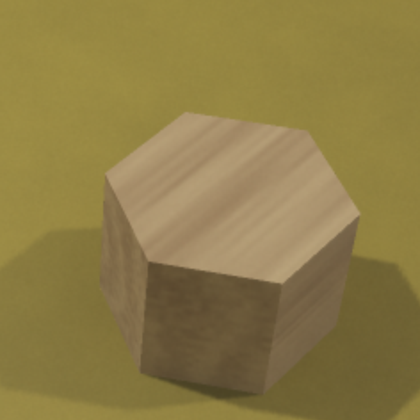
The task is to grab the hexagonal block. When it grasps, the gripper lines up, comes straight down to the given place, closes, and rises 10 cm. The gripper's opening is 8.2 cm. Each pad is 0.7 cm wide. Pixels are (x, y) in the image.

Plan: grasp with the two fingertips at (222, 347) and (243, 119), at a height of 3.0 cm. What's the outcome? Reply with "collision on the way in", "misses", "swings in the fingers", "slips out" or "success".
success
